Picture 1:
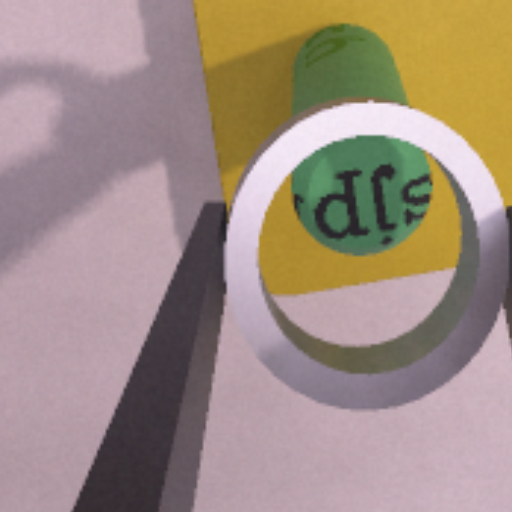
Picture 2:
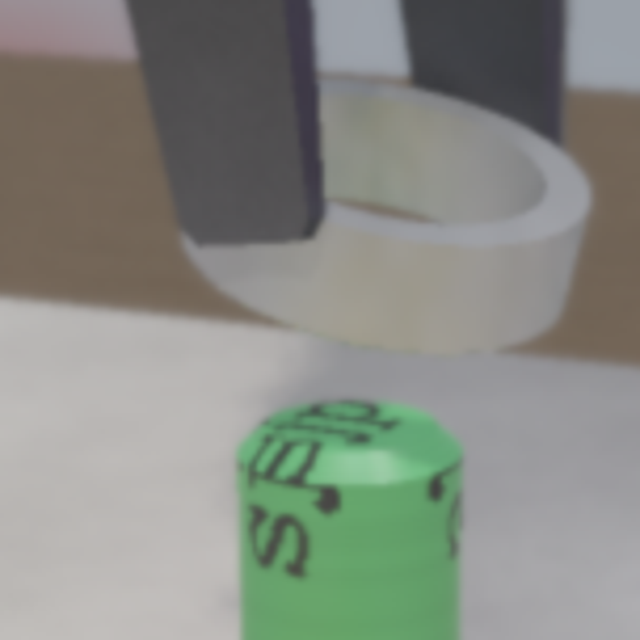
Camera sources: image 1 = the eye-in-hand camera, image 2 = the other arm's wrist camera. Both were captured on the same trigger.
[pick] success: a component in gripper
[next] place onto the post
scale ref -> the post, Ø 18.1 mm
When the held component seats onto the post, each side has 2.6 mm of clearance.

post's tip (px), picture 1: (363, 194)
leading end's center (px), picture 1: (359, 234)
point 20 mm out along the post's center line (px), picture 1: (376, 278)
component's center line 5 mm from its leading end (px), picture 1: (365, 243)
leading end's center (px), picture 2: (373, 263)
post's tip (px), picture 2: (349, 425)
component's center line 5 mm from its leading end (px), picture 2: (385, 204)
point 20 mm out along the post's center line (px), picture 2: (348, 173)
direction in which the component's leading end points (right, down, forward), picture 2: [-0.18, 0.82, 0.55]
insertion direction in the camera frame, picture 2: [0.01, 0.92, 0.38]
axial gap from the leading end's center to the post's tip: 13 mm
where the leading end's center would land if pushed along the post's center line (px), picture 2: (373, 424)
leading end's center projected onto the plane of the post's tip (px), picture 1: (353, 184)
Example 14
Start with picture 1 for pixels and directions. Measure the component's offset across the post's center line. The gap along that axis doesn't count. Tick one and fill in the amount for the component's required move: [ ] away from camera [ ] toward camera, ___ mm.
Away from camera, 2 mm
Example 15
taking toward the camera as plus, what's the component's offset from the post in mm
+2 mm
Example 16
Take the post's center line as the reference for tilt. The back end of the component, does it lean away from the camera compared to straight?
No
